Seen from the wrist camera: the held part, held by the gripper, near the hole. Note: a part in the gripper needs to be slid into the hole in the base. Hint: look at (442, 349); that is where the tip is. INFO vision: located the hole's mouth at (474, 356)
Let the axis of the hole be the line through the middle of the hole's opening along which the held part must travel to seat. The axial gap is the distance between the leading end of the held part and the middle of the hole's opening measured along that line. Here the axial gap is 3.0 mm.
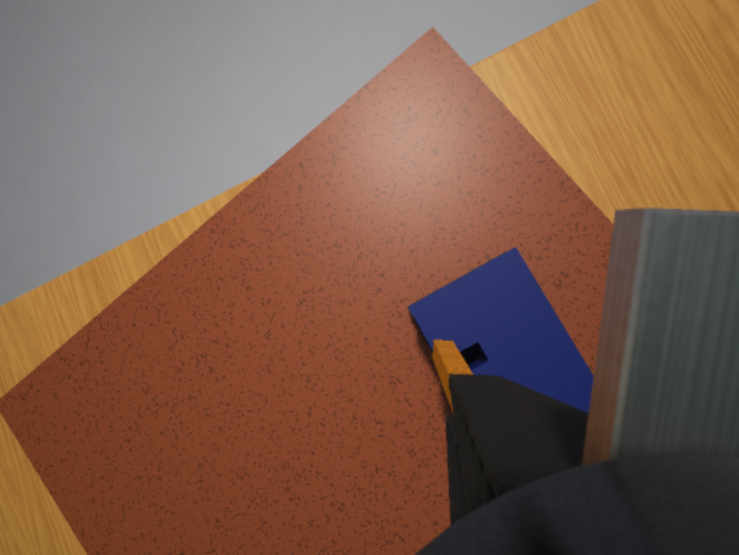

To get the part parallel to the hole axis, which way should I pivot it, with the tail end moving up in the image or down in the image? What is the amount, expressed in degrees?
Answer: up, 13 degrees
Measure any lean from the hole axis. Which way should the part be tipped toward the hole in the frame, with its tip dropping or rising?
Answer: dropping
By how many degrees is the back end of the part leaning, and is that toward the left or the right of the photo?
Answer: 7°, toward the right.
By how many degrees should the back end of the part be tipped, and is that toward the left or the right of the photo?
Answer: 7°, toward the left.
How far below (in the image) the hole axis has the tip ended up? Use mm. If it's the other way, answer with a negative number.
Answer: -3.7
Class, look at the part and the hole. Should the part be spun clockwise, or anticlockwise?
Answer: anticlockwise
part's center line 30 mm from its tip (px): (452, 369)
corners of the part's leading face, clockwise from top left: (433, 339), (452, 340), (451, 358), (432, 358)
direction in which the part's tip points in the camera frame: [0.01, -0.16, 0.99]
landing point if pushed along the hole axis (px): (442, 348)
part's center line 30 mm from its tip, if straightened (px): (443, 354)
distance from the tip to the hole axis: 16.2 mm
